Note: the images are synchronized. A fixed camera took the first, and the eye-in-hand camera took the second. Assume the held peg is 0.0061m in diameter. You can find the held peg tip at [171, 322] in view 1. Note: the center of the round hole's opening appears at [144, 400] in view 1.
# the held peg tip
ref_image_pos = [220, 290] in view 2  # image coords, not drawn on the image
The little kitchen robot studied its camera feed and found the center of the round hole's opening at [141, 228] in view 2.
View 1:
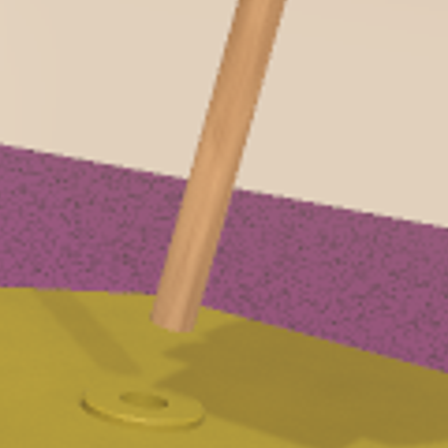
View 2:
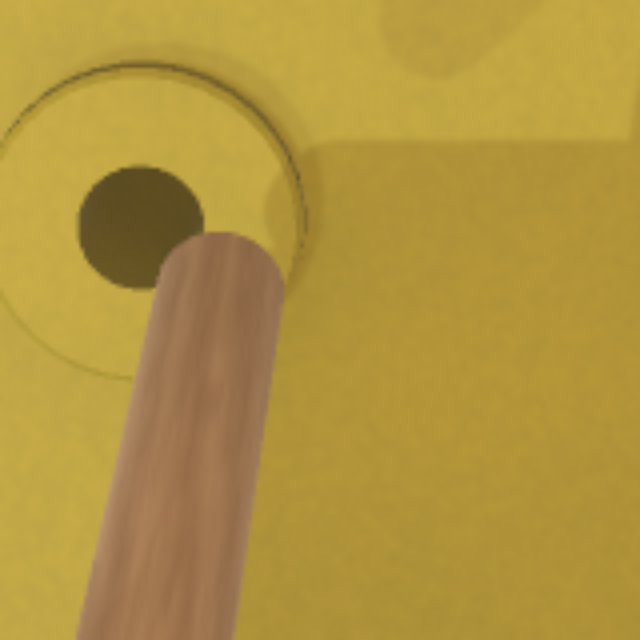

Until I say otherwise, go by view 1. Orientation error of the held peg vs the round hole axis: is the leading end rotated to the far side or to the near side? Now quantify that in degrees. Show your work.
If it were straight, the held peg would be seen about 74° from end-on
It's seen about 71° from end-on
Its tail end leans 74 - 71 = 3° to the near side, so its leading end points to the far side
=> Far side, 3°
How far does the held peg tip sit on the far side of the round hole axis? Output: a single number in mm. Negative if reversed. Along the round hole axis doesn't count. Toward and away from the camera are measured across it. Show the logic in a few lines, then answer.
View 1: leading end at [171, 322], round hole at [144, 400]
View 2: leading end at [220, 290], round hole at [141, 228]
Let g be the gap along the axis, d the offset away from view 1's camera, and s the offset to the right in view 1
s ≈ 1.9 mm
In view 1 it looks 10.7 mm out along the axis: 0.95 g + 0.3 d = 10.7
In view 2 it looks 4.5 mm across the axis (right is positive): 0.77 d + 0.64 s = 4.5
Solving: g = 9.9 mm, d = 4.3 mm
=> 4.3
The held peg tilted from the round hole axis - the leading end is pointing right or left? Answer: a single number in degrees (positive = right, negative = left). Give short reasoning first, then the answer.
Leading end at [171, 322]
30 mm back along its center line: [230, 114]
If it were straight, that would be at [208, 106]
The difference has a component of 22.4 px right
At about 7.53 px/mm, that's 22.4 / 7.53 = 3.0 mm
Its tail end leans asin(3.0 / 30) = 6° that way, so its leading end points left
=> -6
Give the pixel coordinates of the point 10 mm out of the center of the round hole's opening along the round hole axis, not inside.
[156, 328]
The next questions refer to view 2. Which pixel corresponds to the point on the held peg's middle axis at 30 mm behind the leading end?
[161, 604]
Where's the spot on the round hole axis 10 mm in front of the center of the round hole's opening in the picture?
[121, 289]
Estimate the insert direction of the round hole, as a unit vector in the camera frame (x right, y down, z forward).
[0.01, -0.13, 0.99]
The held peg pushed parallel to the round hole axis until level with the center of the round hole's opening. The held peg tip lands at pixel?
[234, 230]
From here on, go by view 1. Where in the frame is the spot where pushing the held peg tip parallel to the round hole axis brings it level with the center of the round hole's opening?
[160, 393]
